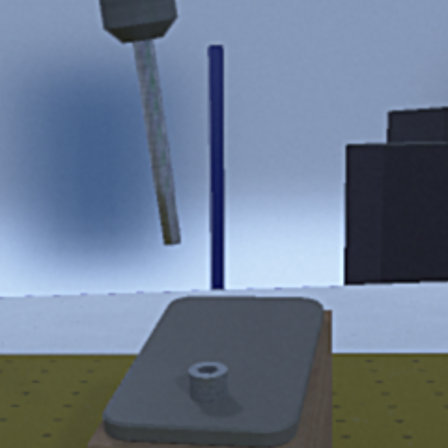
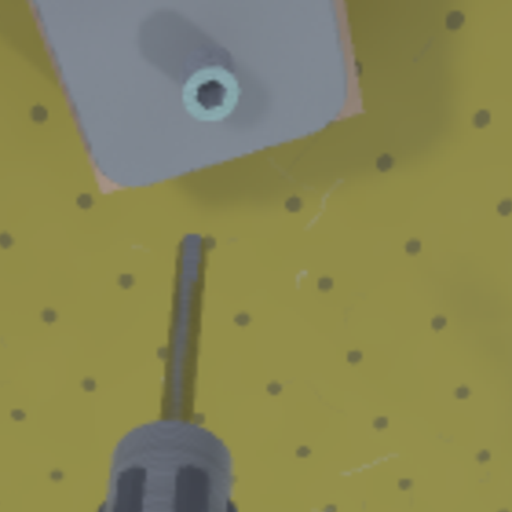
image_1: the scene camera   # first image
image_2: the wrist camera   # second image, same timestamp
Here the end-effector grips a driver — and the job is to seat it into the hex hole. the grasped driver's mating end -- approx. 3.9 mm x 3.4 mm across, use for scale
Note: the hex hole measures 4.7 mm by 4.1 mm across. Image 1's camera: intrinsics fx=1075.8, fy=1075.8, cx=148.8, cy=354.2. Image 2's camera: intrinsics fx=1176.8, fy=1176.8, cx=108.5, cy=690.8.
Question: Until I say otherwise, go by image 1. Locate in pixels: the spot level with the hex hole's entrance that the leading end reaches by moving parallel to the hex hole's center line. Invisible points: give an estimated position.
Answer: (181, 374)

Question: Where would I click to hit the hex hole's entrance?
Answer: (207, 369)

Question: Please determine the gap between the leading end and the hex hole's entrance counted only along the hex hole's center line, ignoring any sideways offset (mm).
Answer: 28

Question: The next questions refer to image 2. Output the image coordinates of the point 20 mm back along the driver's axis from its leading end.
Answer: (183, 343)

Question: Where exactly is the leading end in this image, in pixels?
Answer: (192, 244)

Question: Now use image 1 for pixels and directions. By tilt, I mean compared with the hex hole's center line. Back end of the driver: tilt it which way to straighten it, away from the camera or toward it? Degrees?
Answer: Toward the camera, 4.4°

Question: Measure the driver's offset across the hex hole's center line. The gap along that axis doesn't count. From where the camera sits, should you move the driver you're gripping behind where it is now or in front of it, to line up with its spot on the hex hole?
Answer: Behind

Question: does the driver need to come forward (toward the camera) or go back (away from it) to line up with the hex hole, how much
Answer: back, 2 mm

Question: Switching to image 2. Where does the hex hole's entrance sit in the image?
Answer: (210, 94)

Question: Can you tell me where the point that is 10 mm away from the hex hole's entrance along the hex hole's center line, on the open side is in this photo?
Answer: (215, 135)

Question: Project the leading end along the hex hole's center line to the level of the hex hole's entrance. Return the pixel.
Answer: (183, 124)

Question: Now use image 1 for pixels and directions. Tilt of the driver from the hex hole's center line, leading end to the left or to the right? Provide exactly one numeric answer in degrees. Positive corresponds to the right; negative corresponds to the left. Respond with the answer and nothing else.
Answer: 4.7

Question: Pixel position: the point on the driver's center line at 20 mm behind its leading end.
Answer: (157, 140)

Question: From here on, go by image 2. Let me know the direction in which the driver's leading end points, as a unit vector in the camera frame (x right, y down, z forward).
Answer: [0.10, -0.82, 0.56]

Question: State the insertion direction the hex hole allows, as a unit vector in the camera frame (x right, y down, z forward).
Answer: [-0.01, -0.84, 0.54]

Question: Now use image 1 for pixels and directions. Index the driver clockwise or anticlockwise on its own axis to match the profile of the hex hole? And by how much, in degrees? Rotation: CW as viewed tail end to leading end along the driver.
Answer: Can't tell exactly from this view: somewhere between 15.0 degrees anticlockwise and 48.0 degrees anticlockwise. I'd look again from closer, or from another side.

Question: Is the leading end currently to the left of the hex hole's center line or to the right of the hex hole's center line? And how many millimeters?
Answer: 5 mm left

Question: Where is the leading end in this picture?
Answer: (172, 243)
